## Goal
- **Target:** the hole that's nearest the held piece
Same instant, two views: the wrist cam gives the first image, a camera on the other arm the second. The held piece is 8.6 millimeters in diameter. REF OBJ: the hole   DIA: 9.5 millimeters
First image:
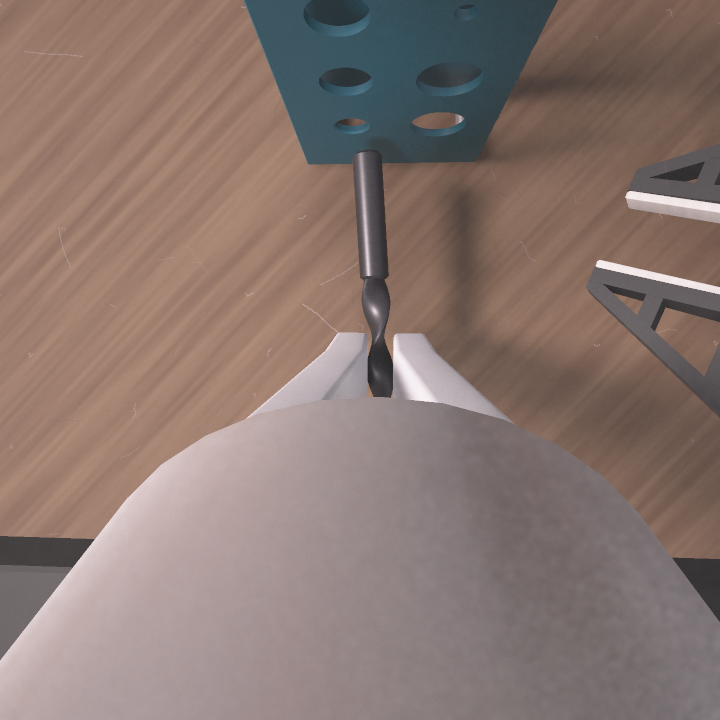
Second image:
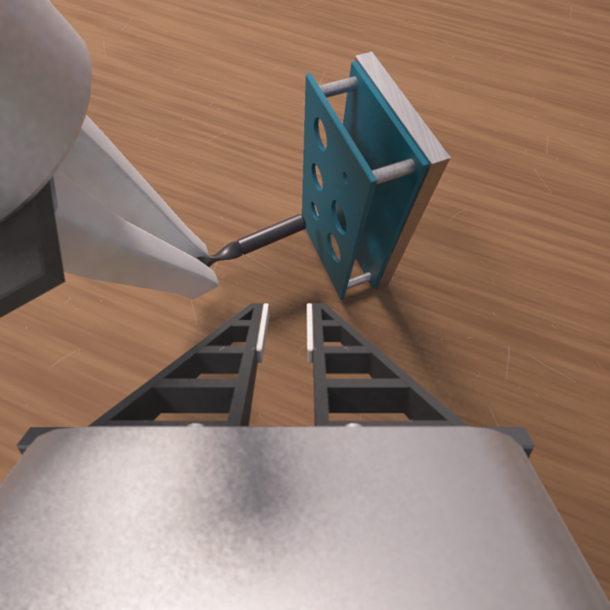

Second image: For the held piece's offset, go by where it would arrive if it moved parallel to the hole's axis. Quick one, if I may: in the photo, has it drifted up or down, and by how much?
Down, 3.3 mm
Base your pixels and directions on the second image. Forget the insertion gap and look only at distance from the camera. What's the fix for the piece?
Move it away from the camera.
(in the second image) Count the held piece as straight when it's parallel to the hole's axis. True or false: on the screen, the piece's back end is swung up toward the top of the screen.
False
